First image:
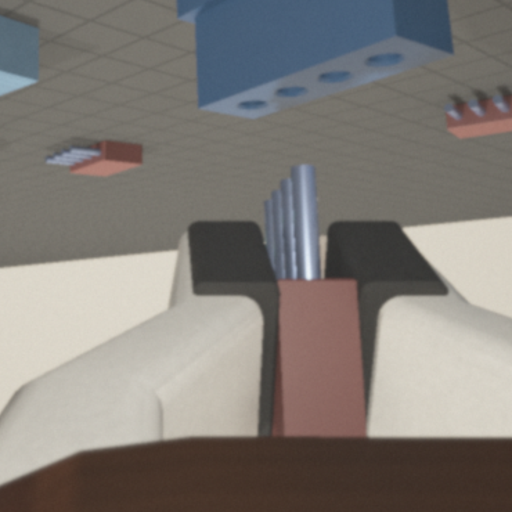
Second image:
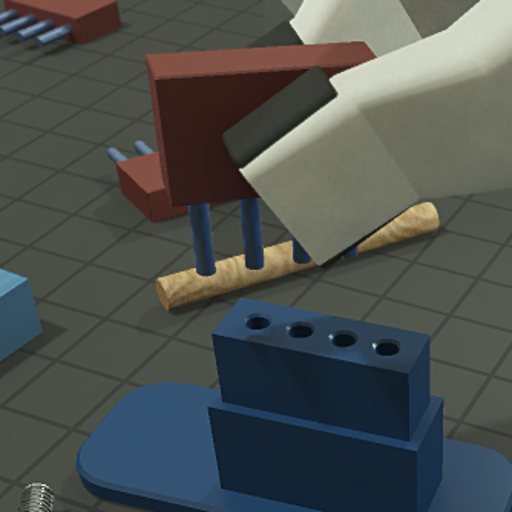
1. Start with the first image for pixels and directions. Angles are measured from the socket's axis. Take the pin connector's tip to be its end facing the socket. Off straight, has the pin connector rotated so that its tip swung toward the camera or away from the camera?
Away from the camera

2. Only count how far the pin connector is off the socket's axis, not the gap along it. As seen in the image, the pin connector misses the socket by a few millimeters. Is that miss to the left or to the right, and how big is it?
To the left, 5 mm

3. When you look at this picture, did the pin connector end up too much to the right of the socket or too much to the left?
left

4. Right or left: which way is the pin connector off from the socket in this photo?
It's off to the left.

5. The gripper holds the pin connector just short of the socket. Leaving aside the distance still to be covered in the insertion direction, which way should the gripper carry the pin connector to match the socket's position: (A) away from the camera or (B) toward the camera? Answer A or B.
B
